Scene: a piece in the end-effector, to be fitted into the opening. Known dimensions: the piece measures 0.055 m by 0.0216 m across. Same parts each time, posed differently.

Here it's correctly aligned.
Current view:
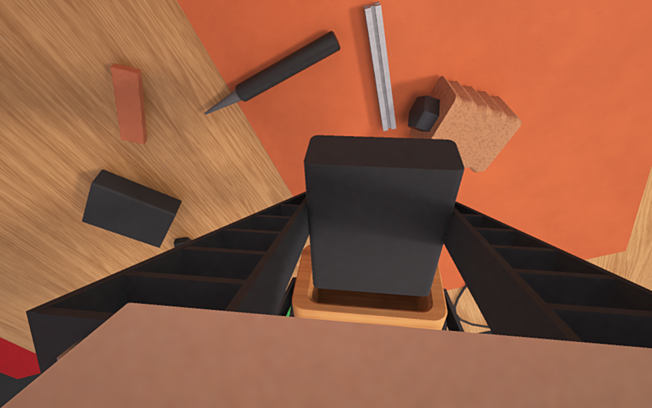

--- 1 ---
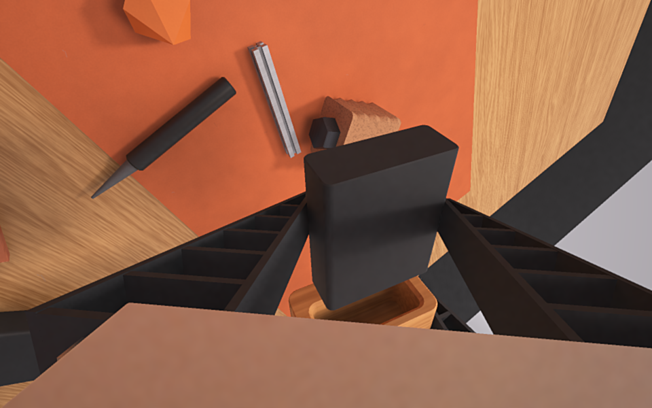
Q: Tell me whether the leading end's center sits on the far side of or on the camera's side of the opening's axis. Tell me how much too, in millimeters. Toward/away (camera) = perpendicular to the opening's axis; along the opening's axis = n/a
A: 0.4 mm to the camera's side

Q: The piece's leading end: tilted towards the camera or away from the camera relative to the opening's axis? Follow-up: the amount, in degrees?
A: 0°

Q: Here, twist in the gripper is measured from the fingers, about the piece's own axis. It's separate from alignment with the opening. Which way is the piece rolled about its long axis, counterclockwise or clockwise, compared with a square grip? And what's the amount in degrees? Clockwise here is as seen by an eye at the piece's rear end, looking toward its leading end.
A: 31° counterclockwise

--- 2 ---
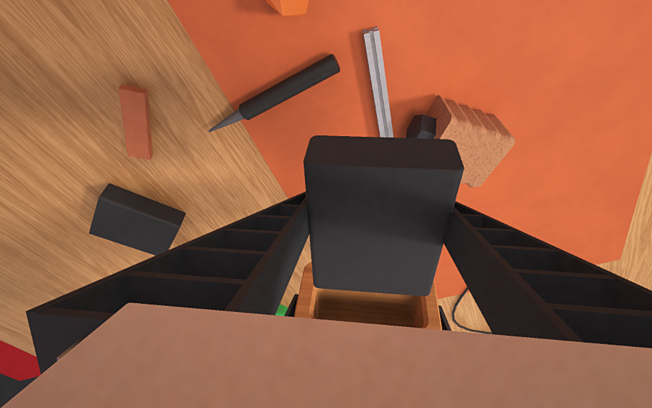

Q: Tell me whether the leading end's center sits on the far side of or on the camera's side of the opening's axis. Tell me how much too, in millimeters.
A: 0.8 mm to the far side

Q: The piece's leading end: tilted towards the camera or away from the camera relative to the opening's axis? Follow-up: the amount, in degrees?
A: 0°

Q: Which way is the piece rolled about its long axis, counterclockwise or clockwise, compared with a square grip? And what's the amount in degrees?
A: 0°

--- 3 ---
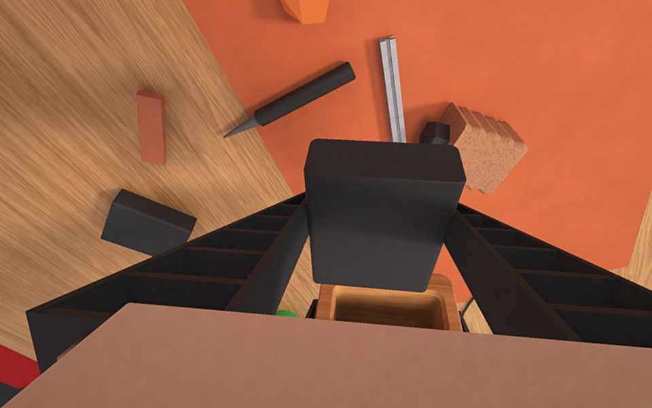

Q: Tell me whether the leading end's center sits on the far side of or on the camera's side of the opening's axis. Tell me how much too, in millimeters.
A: 2.9 mm to the far side

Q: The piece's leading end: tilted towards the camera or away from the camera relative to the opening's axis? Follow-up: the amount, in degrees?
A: 7° away

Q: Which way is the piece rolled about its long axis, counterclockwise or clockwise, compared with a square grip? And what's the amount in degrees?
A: 0°

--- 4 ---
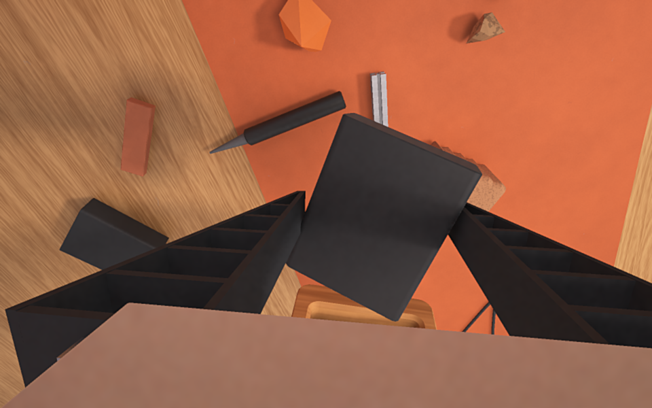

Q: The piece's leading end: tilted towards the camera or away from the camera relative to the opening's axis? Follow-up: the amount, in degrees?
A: 10° towards

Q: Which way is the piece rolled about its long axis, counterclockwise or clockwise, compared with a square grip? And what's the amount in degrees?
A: 11° clockwise

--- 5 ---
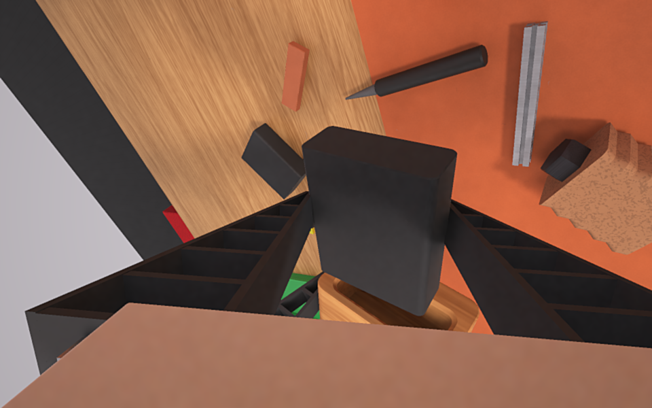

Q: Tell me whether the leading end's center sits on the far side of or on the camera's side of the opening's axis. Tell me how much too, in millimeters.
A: 1.9 mm to the far side

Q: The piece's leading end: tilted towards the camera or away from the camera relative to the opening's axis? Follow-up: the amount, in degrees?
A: 2° towards

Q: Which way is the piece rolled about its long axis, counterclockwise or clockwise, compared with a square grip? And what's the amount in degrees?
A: 29° clockwise

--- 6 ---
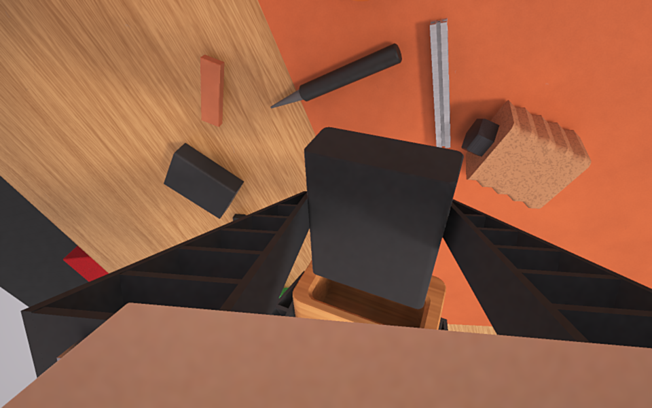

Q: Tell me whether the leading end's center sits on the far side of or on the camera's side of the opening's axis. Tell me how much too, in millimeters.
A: 0.6 mm to the far side

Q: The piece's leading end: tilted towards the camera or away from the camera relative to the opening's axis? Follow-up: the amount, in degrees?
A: 0°

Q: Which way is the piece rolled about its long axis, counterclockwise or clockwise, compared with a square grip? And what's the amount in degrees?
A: 17° clockwise
